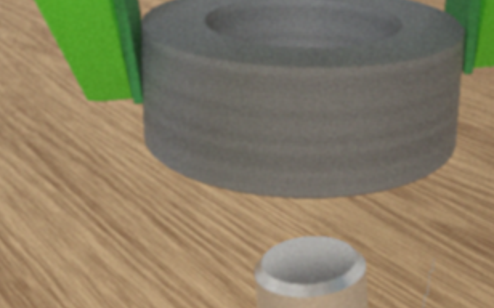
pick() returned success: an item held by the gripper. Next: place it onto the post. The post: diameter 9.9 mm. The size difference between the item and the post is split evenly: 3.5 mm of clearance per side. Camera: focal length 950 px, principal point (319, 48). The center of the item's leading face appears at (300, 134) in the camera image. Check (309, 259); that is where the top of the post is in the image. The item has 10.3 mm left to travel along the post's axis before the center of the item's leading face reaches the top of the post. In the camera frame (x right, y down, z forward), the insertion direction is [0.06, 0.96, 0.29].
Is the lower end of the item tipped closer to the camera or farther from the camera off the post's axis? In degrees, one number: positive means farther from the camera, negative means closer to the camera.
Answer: -1
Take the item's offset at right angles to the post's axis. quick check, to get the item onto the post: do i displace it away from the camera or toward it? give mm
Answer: toward the camera, 4 mm
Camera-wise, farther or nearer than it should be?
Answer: Farther
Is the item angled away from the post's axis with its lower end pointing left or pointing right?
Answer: Left
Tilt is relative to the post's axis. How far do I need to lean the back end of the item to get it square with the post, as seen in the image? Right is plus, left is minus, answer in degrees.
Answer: -5°
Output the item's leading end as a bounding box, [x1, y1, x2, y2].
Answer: [144, 85, 454, 200]
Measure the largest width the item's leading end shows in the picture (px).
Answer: 310 px
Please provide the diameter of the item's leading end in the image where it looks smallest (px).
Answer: 114 px
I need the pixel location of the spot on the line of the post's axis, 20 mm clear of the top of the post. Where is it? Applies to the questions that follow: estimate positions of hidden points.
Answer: (293, 41)
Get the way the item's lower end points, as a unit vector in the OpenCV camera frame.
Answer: [-0.03, 0.96, 0.27]
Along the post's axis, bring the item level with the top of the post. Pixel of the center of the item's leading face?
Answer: (307, 238)
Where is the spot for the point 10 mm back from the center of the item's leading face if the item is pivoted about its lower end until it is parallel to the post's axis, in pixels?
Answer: (292, 25)
